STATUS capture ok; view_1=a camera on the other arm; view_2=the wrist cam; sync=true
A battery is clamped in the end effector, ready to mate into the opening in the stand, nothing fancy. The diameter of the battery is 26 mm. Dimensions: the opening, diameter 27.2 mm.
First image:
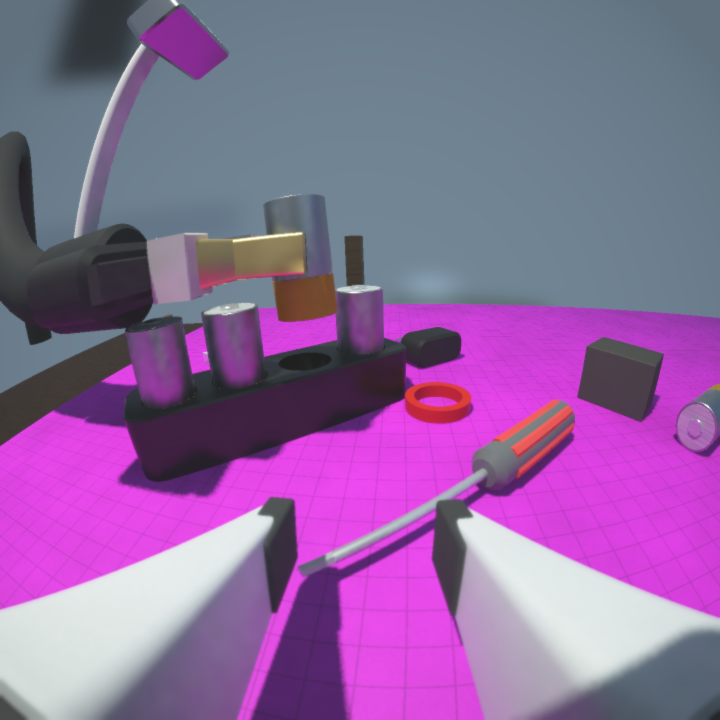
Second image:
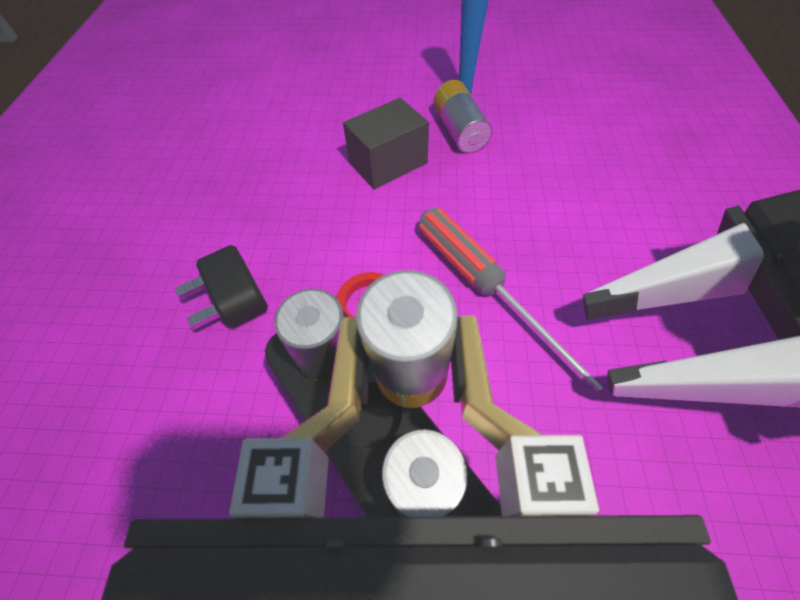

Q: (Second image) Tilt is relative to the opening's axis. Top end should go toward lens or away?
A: away
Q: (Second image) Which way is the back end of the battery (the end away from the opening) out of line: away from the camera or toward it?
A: Toward it
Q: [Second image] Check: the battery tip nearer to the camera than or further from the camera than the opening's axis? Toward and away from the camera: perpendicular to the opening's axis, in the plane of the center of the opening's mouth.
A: Further
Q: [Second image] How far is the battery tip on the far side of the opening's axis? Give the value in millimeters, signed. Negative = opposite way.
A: 4.4
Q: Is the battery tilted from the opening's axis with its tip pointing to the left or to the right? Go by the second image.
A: Right
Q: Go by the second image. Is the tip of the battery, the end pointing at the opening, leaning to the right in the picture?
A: Yes
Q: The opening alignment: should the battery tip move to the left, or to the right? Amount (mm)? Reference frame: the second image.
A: Left, 18.7 mm
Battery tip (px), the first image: (308, 315)
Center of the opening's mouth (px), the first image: (304, 360)
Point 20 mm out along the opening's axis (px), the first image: (301, 322)
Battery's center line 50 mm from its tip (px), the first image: (293, 200)
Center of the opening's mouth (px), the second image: (369, 413)
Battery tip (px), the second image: (411, 371)
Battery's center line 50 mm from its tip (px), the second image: (406, 312)
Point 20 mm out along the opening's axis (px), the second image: (364, 398)
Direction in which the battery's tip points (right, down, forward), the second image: [0.05, 0.46, 0.89]
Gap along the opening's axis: 26.9 mm
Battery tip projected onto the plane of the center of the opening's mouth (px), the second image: (411, 395)
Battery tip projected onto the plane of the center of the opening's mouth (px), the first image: (313, 373)
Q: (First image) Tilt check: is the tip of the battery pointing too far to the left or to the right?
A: right
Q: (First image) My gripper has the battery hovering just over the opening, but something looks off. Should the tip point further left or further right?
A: Further left.
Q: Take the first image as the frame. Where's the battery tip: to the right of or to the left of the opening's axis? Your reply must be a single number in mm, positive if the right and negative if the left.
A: 3.3
